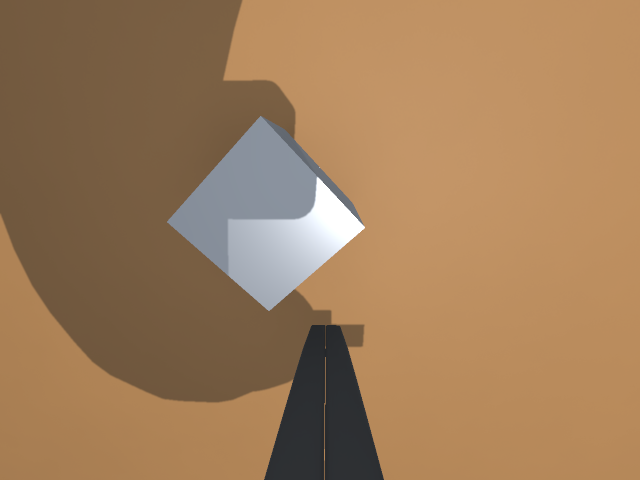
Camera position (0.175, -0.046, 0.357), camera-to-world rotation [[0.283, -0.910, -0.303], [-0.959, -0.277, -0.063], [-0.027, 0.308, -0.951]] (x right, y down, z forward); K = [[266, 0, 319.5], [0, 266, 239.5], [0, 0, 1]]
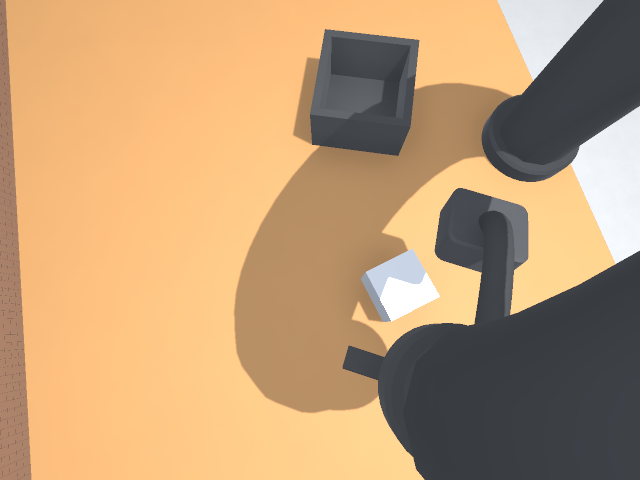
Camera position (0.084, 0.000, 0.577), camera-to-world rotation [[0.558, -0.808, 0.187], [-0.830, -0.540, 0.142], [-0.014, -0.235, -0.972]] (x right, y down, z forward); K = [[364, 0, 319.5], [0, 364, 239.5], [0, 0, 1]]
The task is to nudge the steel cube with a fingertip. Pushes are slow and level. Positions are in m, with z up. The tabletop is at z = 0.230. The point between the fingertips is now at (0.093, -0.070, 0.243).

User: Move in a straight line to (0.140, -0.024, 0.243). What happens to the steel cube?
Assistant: It slides, and turns clockwise by about 40° (seen from above).

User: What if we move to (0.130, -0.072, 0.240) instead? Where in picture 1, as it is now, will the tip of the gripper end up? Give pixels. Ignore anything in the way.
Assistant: (351, 265)
